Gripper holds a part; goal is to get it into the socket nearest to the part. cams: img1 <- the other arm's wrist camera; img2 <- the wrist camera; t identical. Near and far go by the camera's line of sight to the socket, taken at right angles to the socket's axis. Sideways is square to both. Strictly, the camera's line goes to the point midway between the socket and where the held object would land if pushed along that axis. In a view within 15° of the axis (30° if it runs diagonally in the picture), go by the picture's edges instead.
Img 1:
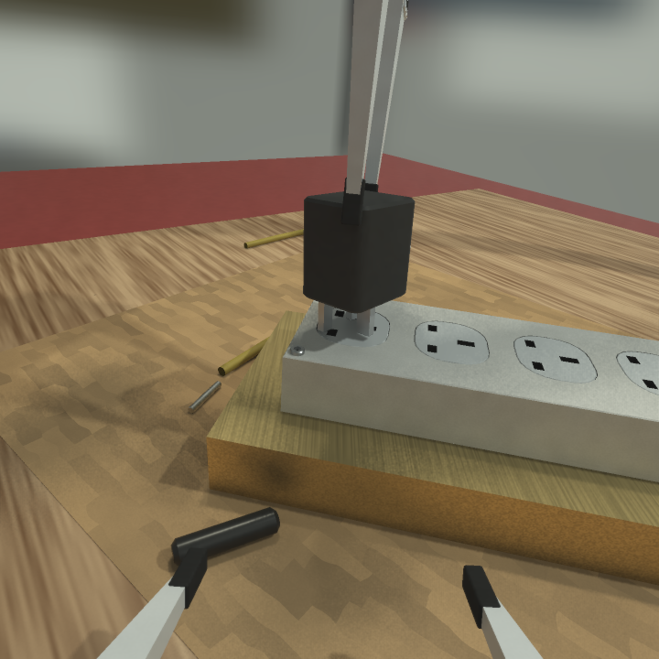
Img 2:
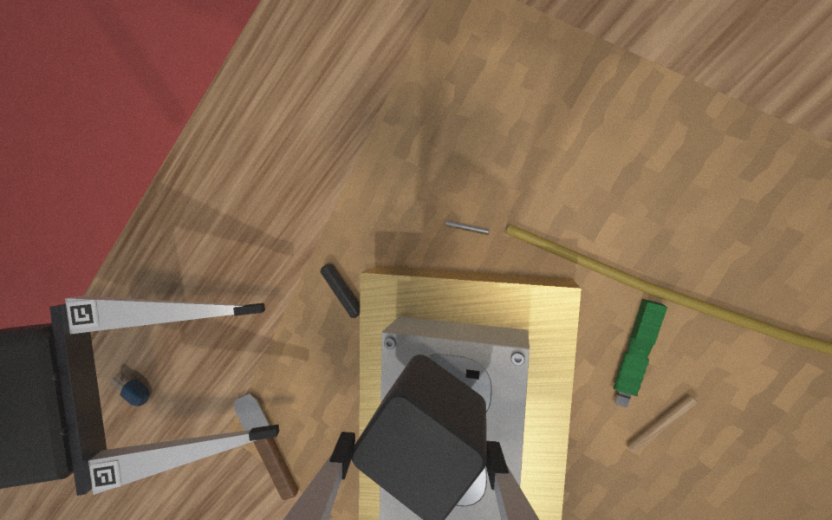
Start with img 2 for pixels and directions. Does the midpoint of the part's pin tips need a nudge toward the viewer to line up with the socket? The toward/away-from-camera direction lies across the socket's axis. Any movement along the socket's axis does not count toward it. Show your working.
Img 2: tip at (437, 388), socket at (451, 388)
Img 1: tip at (353, 329), socket at (353, 325)
Let g be the gap along the axis, d the offset away from img 2's camera, and s the offset to the right in img 2
s ≈ -6.6 mm
In img 2 it looks 3.0 mm out along the axis: 0.46 g + 0.89 d + 0.03 s = 3.0
In img 1 it looks -2.0 mm out along the axis: 0.88 g - 0.19 d + 0.43 s = -2.0
Solving: g = 1.6 mm, d = 2.8 mm
So: yes

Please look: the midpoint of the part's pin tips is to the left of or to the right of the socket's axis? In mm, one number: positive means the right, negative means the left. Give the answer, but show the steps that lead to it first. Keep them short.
Tip at (437, 388), socket at (451, 388)
Gap along the axis ≈ 1.6 mm
Pushed straight in, it lands at (438, 387)
Its miss has a component of 12.5 px to the left
Scale that way ≈ 1.88 px/mm
Offset = 12.5 / 1.88 = 6.6 mm
So: -6.6

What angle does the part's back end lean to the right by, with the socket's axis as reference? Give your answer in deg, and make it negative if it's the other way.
3

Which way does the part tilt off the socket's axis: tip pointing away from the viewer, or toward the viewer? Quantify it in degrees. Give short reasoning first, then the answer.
Tip at (437, 388)
50 mm back along its center line: (422, 437)
If it were straight, that would be at (413, 443)
The difference has a component of 9.0 px toward the viewer
At about 2.15 px/mm, that's 9.0 / 2.15 = 4.2 mm
Its back end leans asin(4.2 / 50) = 5° that way, so its tip points away from the viewer
So: 5 deg away

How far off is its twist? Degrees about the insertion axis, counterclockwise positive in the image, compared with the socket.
-31

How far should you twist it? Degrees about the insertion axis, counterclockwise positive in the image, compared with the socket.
+31
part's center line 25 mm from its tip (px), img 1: (355, 282)
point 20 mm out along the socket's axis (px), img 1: (357, 290)
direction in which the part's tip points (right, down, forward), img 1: [-0.03, 0.91, 0.40]
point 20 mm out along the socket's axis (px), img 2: (444, 406)
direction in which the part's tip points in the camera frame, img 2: [0.18, -0.06, 0.98]
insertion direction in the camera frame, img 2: [0.26, -0.12, 0.96]
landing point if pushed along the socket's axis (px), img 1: (352, 332)

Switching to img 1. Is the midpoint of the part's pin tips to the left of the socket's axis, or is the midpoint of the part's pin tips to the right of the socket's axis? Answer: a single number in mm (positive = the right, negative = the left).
-0.1
